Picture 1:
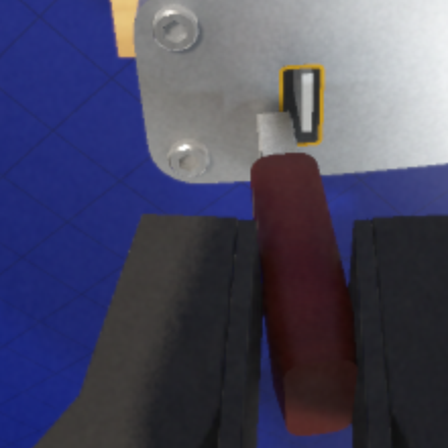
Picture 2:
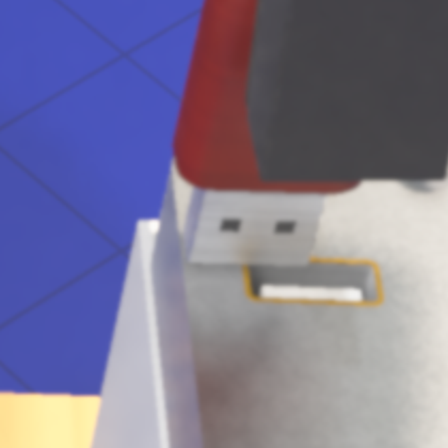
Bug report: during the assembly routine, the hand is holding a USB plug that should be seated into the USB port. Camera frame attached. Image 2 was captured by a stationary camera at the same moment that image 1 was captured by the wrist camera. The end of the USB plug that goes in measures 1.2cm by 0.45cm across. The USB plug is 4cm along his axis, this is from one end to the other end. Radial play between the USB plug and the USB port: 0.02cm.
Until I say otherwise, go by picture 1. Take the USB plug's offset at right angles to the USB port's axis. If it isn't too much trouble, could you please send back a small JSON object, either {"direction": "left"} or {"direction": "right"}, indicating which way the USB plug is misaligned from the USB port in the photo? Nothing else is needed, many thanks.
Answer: {"direction": "left"}
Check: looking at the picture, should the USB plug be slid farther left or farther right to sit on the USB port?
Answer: Farther right
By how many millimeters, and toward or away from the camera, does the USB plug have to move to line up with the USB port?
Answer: 5.7 mm toward the camera.
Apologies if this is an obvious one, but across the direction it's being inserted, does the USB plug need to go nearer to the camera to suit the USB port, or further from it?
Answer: nearer
